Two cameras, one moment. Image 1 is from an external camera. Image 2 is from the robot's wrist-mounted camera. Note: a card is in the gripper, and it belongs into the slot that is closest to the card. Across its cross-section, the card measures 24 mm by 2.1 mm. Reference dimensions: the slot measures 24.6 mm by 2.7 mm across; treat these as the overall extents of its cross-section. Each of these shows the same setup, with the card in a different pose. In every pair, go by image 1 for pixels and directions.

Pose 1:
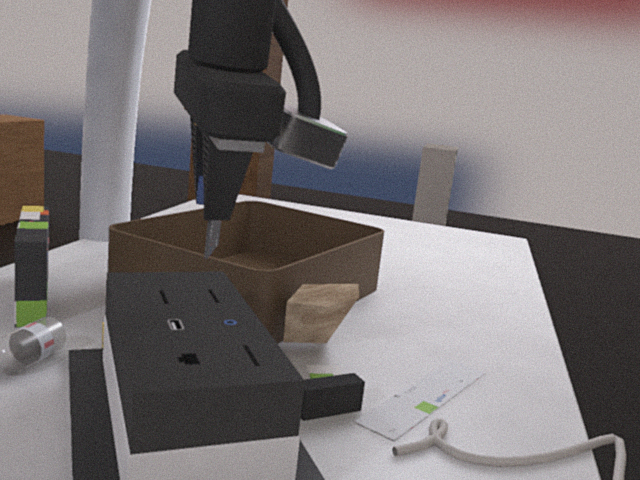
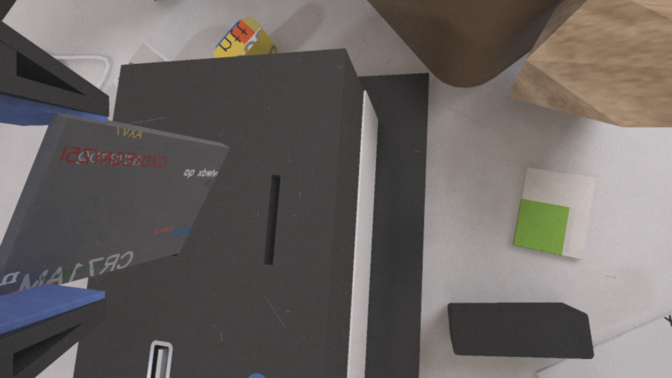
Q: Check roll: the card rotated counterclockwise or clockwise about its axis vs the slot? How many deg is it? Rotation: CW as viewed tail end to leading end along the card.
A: clockwise, 27 degrees
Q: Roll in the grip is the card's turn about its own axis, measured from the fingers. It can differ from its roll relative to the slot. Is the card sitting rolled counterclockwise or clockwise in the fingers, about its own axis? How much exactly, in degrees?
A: clockwise, 27 degrees
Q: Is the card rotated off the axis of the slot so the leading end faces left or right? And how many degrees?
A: left, 2 degrees
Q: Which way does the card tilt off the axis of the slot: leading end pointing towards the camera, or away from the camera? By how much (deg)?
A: away, 9 degrees
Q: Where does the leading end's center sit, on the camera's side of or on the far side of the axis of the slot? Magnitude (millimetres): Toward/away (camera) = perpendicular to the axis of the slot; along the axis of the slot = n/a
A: far side, 1.4 mm
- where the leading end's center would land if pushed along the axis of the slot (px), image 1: (208, 294)

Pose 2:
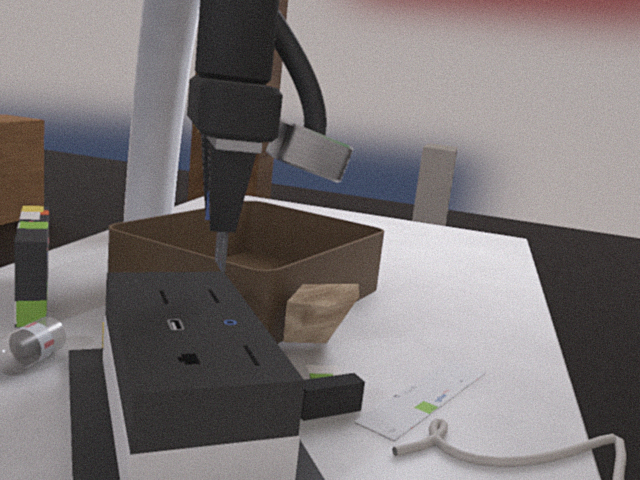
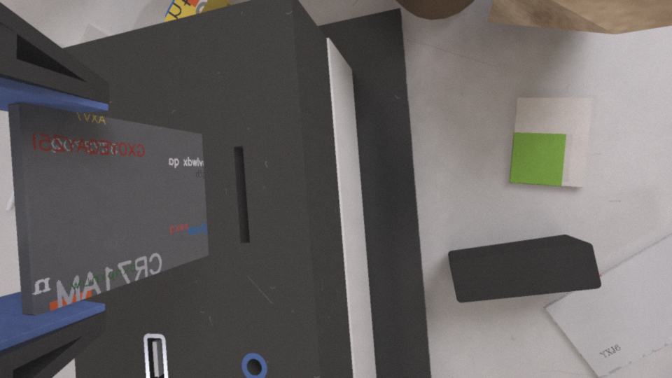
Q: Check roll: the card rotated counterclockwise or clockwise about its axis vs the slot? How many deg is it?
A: clockwise, 2 degrees
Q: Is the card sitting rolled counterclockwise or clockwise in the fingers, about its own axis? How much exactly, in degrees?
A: counterclockwise, 4 degrees
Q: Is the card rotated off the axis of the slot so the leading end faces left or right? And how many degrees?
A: left, 1 degree
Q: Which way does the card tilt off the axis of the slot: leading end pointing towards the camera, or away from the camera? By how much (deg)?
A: away, 2 degrees
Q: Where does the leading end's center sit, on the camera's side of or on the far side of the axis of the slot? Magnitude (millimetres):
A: far side, 0.7 mm
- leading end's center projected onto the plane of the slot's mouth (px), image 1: (217, 295)
